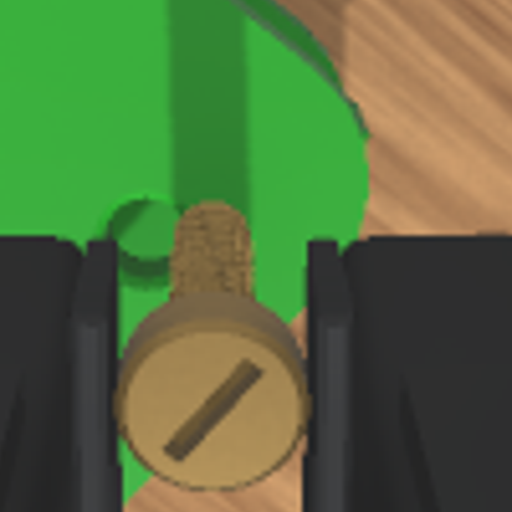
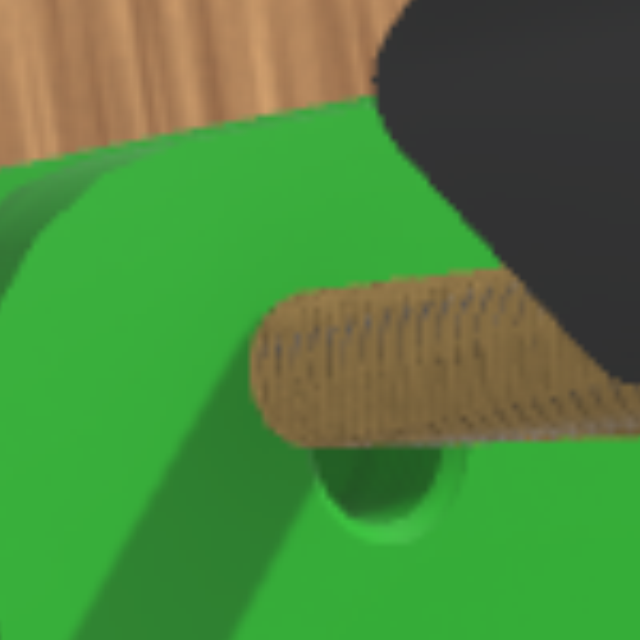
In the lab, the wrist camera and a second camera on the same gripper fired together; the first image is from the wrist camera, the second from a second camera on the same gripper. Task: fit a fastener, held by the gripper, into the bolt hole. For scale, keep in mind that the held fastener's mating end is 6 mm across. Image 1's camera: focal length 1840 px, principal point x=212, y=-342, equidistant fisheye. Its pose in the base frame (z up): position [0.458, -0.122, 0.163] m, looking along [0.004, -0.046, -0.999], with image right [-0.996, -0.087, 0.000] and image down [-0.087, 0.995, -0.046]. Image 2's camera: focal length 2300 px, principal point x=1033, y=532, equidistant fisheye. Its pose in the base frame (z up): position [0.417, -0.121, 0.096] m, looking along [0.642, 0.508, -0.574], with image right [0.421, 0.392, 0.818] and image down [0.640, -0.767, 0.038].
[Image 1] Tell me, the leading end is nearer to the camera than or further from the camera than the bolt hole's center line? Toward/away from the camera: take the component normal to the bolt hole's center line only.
Nearer
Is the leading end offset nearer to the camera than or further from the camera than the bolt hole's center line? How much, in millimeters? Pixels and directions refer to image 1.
Nearer, 0.8 mm
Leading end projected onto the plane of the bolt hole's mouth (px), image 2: x=303, y=370
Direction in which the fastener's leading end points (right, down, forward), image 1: [0.00, 0.00, 1.00]
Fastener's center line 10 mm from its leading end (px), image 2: x=489, y=356
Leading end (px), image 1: x=212, y=236
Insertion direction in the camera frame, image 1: [0.00, 0.05, 1.00]
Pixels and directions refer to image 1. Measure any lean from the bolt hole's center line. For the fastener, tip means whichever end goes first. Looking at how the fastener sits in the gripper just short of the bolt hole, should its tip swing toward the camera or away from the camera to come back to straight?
Its tip should swing 3° away from the camera.
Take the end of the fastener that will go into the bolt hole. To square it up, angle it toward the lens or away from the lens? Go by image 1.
Away from the lens
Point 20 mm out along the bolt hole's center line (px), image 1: x=136, y=320
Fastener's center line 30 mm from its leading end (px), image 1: x=212, y=386
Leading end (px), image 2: x=307, y=370
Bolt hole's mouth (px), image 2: x=391, y=441
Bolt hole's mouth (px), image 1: x=146, y=241
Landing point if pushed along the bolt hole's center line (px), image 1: x=212, y=235
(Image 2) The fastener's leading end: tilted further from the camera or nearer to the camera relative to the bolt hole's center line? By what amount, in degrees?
Nearer, 2 degrees
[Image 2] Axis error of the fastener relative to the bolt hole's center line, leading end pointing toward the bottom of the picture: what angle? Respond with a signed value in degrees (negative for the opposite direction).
2
